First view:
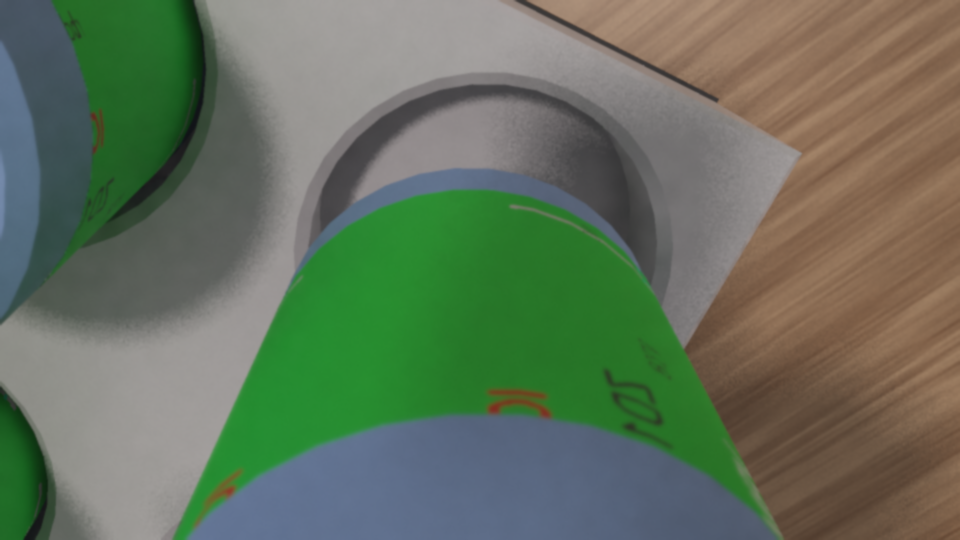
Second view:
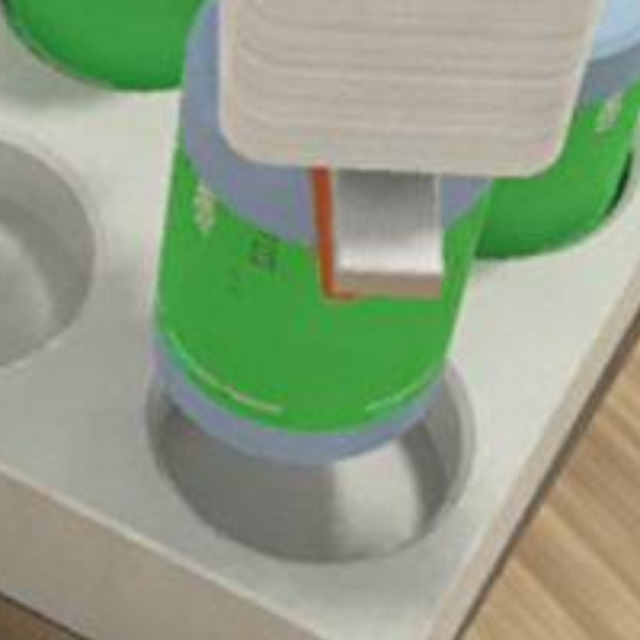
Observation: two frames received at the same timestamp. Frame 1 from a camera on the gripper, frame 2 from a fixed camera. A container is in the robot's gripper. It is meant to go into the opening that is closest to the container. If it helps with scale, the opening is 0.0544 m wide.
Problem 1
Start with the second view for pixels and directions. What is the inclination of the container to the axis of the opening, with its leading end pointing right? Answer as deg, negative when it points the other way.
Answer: 1
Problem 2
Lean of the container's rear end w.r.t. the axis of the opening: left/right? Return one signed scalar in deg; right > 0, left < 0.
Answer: -1
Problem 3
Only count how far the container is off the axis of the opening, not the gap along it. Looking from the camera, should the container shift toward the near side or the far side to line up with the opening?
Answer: Near side
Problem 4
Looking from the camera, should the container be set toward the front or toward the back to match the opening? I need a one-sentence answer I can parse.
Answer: It should be set toward the front.
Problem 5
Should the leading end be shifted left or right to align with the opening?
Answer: Right
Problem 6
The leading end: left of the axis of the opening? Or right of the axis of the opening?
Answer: Left
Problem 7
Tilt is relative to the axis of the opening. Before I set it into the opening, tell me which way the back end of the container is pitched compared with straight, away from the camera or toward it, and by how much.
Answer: Away from the camera by 3°
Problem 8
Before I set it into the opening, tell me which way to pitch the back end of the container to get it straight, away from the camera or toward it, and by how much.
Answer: Toward the camera by 3°
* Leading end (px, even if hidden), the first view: [469, 344]
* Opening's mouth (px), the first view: [485, 263]
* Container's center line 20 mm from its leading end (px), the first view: [471, 419]
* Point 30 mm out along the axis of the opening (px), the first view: [505, 348]
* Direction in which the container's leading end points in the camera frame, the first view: [-0.02, -0.35, 0.94]
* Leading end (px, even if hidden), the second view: [296, 347]
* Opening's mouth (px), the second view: [310, 423]
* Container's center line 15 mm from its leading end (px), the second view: [305, 296]
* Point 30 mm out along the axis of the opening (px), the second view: [331, 332]
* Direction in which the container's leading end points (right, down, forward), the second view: [0.02, 0.59, 0.80]
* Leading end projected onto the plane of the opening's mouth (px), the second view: [284, 402]
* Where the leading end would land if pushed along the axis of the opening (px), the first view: [461, 292]
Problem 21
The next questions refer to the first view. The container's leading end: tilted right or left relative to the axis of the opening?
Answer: Right
